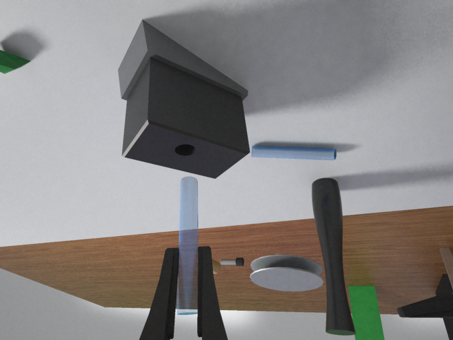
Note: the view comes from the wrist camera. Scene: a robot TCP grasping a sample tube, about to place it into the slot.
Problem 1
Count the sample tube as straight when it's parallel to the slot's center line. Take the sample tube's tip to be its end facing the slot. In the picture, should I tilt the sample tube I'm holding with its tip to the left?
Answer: Yes
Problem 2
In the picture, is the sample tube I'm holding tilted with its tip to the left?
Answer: No
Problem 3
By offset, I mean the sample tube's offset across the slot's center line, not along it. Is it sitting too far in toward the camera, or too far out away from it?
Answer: Too far out away from it
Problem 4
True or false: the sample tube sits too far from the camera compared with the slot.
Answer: True
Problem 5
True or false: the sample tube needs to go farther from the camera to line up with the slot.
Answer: False
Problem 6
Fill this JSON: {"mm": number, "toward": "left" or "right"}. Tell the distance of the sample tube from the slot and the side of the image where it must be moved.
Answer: {"mm": 1, "toward": "left"}
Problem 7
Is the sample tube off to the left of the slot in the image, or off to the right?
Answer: It's off to the right.
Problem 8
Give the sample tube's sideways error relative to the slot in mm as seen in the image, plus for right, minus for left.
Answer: +1 mm
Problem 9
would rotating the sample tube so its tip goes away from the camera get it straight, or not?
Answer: no
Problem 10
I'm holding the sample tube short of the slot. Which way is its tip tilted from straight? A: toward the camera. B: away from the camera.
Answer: B
